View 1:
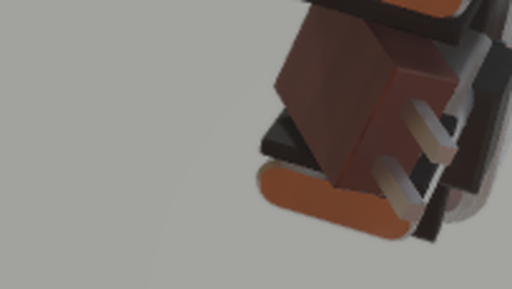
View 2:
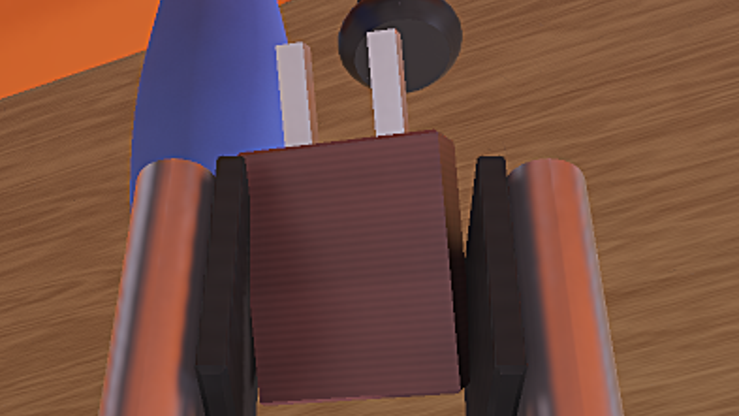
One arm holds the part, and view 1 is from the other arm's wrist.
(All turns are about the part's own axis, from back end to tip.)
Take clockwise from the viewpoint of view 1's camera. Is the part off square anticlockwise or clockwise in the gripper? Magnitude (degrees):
Clockwise, 13°

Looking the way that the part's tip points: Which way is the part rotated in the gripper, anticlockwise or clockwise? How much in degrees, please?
Anticlockwise, 13°
